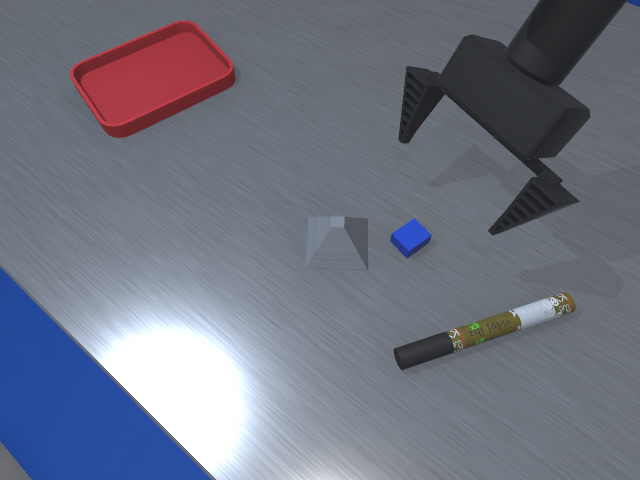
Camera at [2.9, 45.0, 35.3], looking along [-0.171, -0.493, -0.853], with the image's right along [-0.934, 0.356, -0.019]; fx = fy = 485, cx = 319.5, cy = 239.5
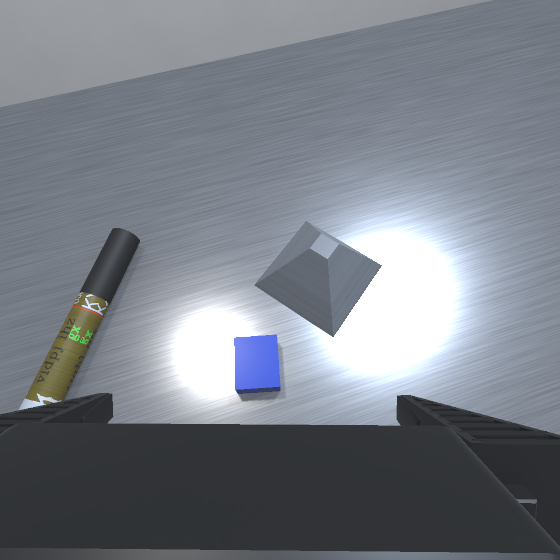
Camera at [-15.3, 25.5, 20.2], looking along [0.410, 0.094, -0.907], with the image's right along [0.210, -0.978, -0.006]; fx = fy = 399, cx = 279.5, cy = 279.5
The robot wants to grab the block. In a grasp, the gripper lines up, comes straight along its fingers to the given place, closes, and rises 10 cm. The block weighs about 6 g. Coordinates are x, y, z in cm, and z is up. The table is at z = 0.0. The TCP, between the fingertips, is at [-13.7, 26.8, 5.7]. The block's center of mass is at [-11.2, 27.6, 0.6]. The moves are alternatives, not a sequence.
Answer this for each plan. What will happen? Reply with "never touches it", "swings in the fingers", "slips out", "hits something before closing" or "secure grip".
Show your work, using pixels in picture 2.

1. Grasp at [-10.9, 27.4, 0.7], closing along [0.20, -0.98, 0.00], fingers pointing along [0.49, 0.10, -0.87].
Open fingertips: [163, 358] and [363, 359]
Their height above the table: 0.7 cm
Way in: clear.
The fingers overlap it by 0.8 cm from their tips.
Width at the pads: 2.1 cm
Once gripped, the pads press on it head-on.
Weight: about 6 g
Center of mass: [257, 364]
The pads can hold that.
Answer: secure grip

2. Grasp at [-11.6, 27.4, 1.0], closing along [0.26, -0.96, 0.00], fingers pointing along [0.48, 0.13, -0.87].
Open fingertips: [155, 376] and [360, 365]
Their height above the table: 1.0 cm
Way in: clear.
The fingers overlap it by 0.5 cm from their tips.
Width at the pads: 2.0 cm
Once gripped, the pads press on it head-on.
Weight: about 6 g
Center of mass: [257, 364]
The pads can hold that.
Answer: secure grip
